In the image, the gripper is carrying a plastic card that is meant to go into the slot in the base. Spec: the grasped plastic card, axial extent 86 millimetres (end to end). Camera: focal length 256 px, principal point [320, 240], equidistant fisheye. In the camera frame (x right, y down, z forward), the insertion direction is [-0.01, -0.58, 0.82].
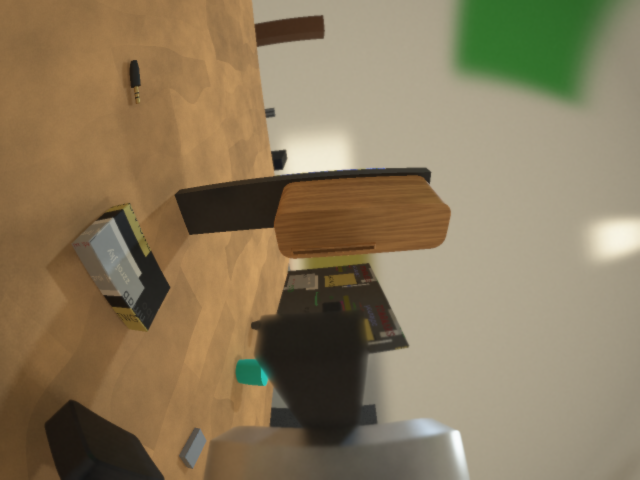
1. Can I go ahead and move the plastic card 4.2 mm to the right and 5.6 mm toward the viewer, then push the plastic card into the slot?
Not yet. Swing the plastic card's tail end 19° away from the viewer, pivoting on its tip. Then make that move, and slide it straight in.
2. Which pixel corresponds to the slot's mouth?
[333, 250]
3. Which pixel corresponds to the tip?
[328, 267]
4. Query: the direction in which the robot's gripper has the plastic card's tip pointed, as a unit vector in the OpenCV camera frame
[-0.01, -0.28, 0.96]
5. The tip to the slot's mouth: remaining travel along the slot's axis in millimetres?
11.1 mm
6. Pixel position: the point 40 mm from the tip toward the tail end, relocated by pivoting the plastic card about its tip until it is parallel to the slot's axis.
[330, 315]
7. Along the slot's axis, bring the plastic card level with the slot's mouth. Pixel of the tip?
[328, 257]
